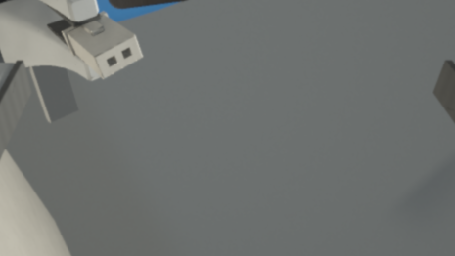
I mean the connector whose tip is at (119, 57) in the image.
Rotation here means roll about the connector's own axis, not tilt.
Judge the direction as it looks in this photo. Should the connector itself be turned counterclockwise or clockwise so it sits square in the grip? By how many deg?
Clockwise, 7°
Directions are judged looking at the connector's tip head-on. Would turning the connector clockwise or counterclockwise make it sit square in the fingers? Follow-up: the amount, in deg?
Clockwise, 7°
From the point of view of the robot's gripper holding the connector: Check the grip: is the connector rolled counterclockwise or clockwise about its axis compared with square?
Clockwise
